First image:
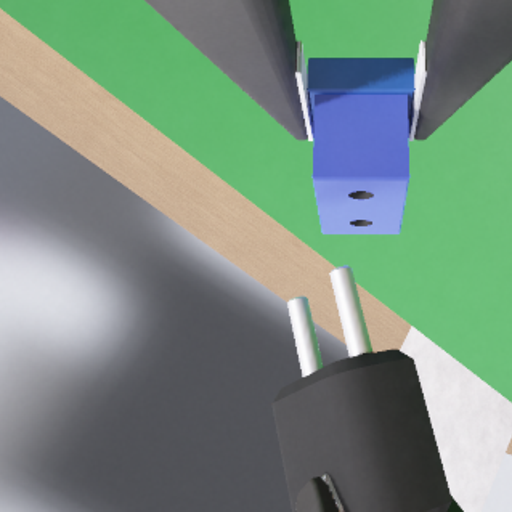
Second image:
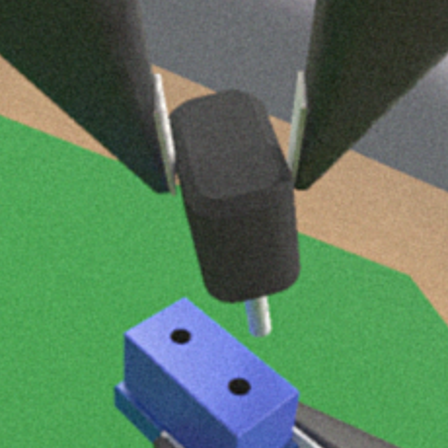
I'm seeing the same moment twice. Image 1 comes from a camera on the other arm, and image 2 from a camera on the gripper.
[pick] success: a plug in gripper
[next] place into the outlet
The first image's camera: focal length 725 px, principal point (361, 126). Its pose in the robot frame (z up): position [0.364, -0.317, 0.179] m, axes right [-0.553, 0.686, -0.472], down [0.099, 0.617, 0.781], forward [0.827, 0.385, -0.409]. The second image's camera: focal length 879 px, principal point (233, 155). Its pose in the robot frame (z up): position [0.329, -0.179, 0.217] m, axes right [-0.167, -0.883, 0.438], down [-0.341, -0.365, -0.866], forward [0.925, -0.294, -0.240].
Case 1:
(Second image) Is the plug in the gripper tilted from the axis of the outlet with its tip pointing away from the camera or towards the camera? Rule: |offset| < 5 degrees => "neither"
away

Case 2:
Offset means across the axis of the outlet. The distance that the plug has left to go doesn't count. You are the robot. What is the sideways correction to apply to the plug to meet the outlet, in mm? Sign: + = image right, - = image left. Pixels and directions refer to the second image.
-7.2 mm

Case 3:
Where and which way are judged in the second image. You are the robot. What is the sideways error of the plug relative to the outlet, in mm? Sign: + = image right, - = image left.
+7.2 mm

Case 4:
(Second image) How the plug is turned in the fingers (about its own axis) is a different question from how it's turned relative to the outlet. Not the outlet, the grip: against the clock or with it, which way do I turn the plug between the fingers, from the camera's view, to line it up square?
with

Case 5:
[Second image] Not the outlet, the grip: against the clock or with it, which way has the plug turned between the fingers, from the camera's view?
against

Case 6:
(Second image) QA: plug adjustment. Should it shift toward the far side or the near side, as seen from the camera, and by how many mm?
Near side, 5.2 mm

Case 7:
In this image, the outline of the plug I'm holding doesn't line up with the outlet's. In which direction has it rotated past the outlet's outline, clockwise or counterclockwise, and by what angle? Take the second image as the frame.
Clockwise, 31°.

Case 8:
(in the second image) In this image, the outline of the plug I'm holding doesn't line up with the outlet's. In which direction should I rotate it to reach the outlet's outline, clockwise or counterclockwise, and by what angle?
Counterclockwise, 31°.

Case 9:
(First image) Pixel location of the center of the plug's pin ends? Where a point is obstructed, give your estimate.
(317, 284)

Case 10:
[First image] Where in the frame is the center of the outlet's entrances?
(361, 210)

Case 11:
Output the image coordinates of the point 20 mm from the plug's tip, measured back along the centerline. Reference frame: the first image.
(341, 386)

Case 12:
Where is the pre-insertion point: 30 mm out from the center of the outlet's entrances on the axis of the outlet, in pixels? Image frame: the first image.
(361, 357)

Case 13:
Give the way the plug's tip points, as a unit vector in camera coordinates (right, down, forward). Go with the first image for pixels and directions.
[-0.25, -0.88, 0.40]

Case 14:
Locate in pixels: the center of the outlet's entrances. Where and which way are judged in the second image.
(209, 360)

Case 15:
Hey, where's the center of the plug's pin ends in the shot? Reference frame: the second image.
(249, 293)

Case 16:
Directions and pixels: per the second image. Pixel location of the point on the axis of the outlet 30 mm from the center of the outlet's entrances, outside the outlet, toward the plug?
(217, 257)

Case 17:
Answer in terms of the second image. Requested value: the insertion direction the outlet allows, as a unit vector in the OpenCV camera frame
[-0.07, 0.82, 0.56]

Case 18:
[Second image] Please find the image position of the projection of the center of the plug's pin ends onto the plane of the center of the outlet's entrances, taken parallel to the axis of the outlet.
(243, 346)

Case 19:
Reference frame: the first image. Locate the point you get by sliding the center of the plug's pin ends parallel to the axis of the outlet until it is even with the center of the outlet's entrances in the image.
(319, 207)

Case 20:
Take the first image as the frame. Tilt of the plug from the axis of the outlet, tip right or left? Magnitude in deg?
14 degrees left

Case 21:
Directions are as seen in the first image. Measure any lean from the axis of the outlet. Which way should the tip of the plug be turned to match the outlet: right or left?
Right

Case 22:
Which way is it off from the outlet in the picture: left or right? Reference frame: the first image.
Left

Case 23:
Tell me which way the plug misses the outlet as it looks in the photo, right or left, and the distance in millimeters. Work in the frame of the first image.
Left, 8.7 millimeters
